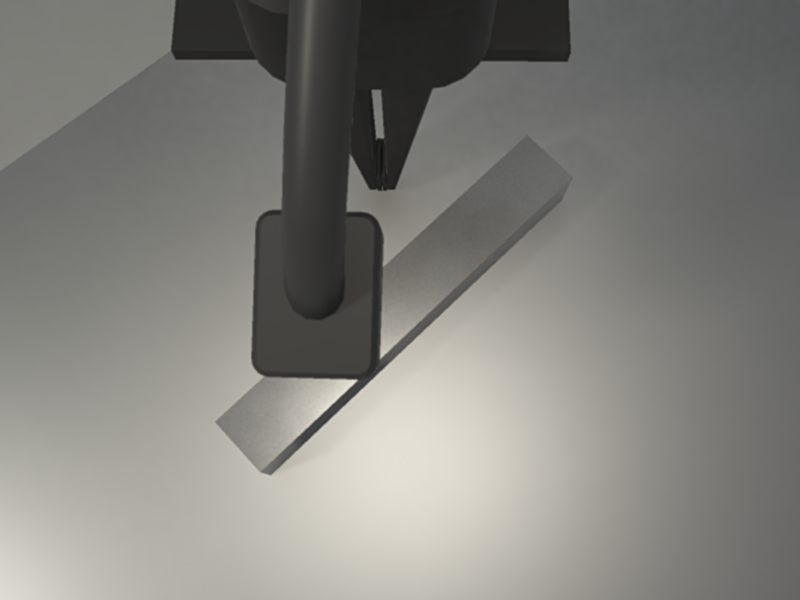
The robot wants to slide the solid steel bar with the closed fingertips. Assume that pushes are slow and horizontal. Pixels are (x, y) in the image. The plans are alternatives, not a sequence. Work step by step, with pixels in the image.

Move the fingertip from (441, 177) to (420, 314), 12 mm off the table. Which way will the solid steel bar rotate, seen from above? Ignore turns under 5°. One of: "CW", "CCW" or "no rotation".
Center of mass: (400, 303)
Looking along the push, its line passes 8 mm left of the center of mass.
Pushing on the left turns it clockwise.
Answer: CW

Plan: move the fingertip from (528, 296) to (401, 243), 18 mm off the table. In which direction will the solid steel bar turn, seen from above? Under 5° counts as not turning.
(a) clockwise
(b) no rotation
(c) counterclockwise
Center of mass: (400, 303)
Looking along the push, its line passes 21 mm right of the center of mass.
Pushing on the right turns it counterclockwise.
Answer: c

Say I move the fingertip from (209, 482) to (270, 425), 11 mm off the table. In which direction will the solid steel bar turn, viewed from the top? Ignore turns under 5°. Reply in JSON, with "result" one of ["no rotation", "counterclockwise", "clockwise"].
Center of mass: (400, 303)
The line of the push goes through the center of mass.
That leaves almost no lever to turn it.
Answer: {"result": "no rotation"}

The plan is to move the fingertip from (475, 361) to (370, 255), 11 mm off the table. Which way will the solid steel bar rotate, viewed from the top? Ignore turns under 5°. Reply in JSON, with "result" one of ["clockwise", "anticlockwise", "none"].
Center of mass: (400, 303)
Looking along the push, its line passes 5 mm right of the center of mass.
Pushing on the right turns it counterclockwise.
Answer: {"result": "anticlockwise"}

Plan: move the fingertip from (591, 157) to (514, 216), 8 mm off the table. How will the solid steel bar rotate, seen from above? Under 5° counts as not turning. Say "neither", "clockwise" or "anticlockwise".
Center of mass: (400, 303)
The line of the push goes through the center of mass.
That leaves almost no lever to turn it.
Answer: neither
